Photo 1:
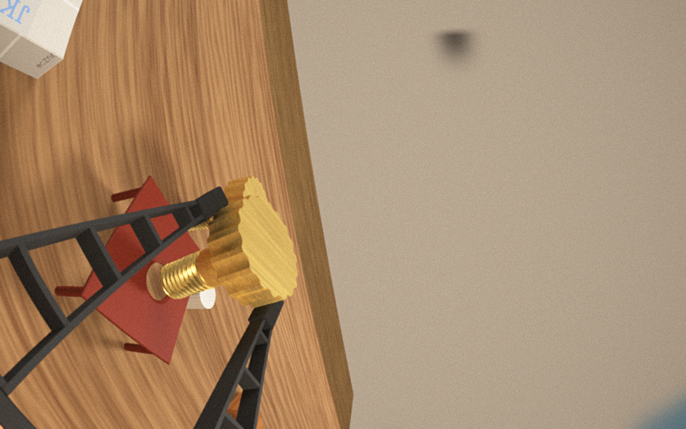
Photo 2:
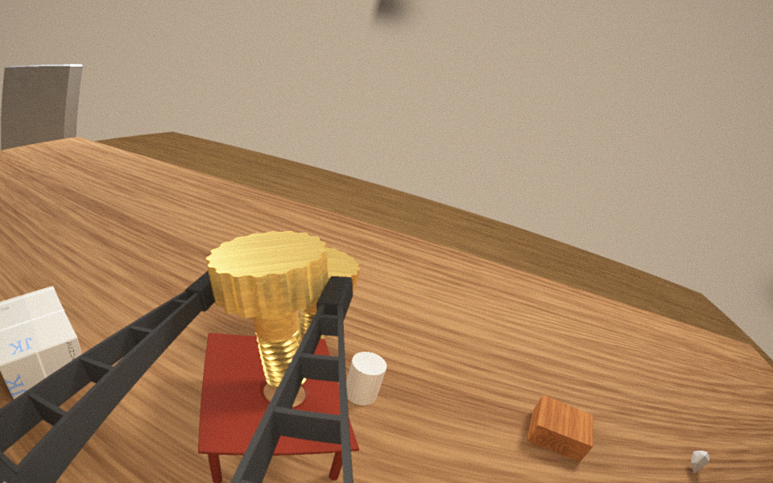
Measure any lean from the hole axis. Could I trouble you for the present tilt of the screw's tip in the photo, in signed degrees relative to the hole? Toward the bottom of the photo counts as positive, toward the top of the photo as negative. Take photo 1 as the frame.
+12°

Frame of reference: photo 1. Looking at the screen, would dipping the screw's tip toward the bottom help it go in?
No

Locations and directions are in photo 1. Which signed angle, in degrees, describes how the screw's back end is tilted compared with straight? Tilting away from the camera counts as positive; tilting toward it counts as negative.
-7°

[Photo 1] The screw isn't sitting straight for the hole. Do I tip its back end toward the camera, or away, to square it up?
Away

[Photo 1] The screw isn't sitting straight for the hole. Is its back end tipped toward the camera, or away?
Toward
